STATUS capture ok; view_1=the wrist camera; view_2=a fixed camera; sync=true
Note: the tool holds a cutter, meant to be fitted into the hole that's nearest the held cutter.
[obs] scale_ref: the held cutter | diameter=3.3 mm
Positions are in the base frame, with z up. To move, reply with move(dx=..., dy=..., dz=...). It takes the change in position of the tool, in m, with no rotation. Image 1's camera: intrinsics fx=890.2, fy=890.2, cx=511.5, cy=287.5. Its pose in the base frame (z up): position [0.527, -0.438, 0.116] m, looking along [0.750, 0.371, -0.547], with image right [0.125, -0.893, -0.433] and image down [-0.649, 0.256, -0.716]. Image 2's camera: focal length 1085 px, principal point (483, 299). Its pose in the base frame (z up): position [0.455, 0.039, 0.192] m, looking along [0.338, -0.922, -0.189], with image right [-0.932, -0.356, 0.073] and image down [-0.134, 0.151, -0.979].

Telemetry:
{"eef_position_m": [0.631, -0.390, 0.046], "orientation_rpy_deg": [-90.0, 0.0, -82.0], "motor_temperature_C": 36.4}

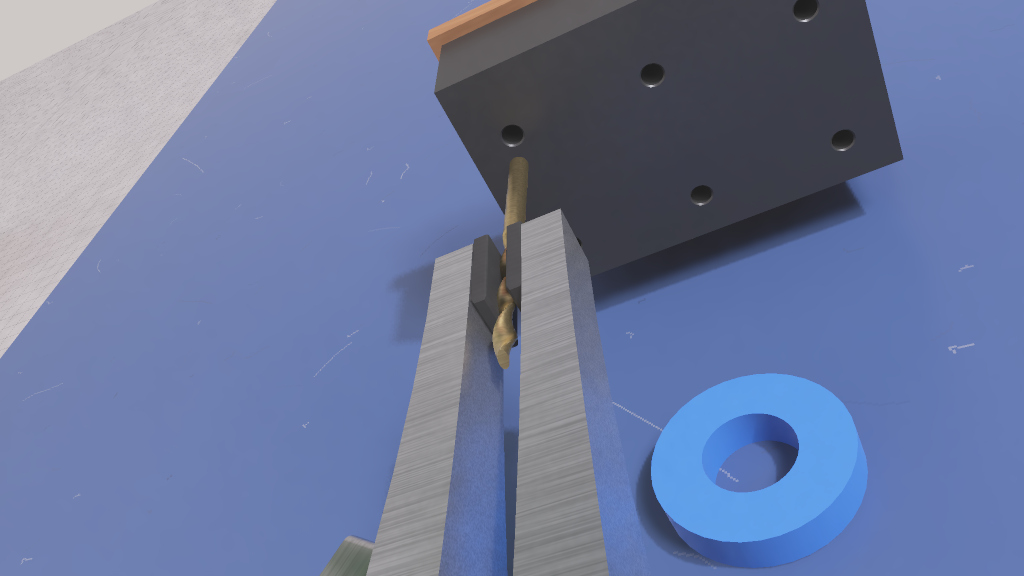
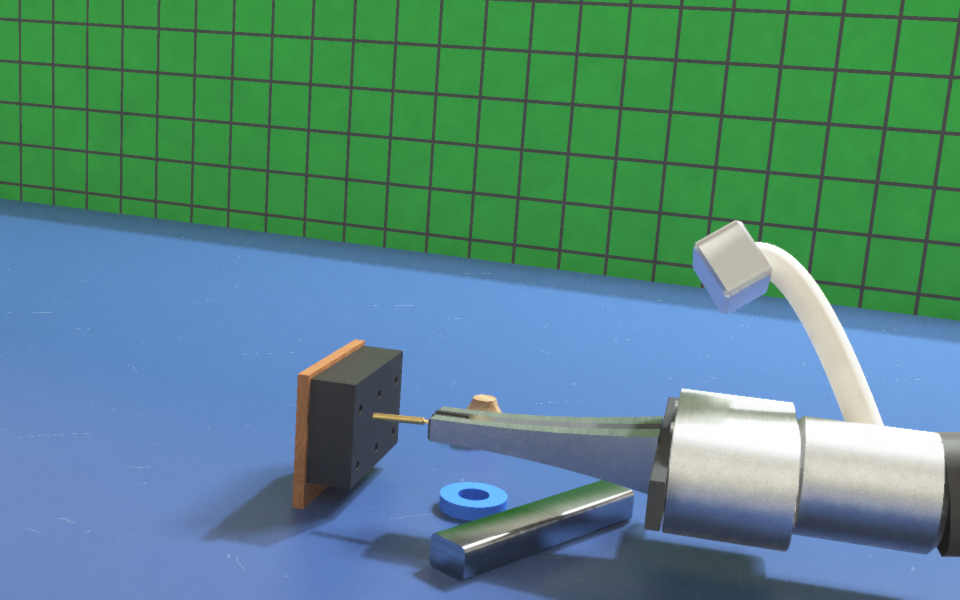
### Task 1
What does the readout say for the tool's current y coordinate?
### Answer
-0.390
